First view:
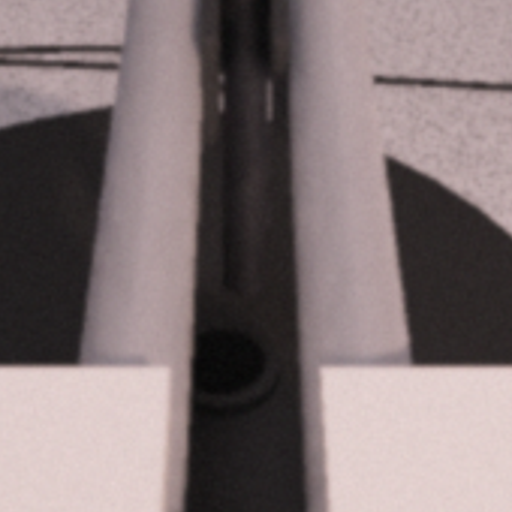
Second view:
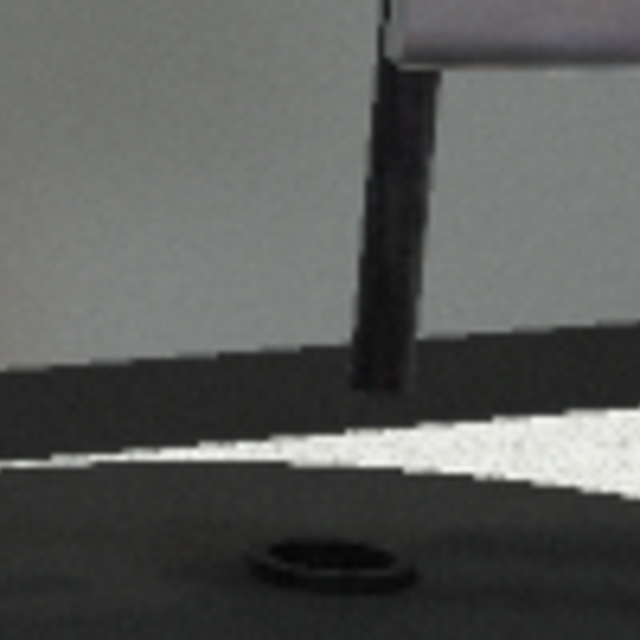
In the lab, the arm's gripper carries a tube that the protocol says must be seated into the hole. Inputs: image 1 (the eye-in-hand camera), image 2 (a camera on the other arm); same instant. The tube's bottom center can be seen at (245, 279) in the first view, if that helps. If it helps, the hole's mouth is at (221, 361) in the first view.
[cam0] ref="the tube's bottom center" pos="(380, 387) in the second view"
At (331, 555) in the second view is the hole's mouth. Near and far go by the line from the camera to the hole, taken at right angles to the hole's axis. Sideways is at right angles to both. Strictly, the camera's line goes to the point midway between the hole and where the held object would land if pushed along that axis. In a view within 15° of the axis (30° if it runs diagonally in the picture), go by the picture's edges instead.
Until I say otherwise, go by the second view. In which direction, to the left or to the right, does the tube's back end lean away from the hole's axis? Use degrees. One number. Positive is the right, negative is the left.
1.4
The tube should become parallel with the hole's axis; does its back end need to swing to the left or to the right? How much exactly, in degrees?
Left, 1.4°
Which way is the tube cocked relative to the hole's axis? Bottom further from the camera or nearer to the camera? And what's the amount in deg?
Further, 0.4°
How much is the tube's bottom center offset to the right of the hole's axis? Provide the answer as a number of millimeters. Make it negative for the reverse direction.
3.8
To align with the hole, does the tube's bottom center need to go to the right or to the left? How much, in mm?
Left, 3.8 mm
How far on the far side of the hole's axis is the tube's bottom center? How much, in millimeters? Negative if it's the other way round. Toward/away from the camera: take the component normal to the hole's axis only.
3.4
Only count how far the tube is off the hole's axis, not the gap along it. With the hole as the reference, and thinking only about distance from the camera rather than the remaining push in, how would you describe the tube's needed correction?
Closer to the camera
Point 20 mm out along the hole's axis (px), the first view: (221, 244)
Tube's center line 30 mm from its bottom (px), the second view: (405, 98)
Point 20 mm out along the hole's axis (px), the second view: (342, 367)
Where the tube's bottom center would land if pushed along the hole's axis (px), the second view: (370, 550)
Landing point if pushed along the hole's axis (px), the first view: (244, 381)
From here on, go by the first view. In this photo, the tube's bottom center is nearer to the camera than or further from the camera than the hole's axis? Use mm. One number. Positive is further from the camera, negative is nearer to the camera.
-3.9
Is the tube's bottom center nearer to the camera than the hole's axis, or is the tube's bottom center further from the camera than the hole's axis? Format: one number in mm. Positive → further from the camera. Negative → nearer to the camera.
-3.9
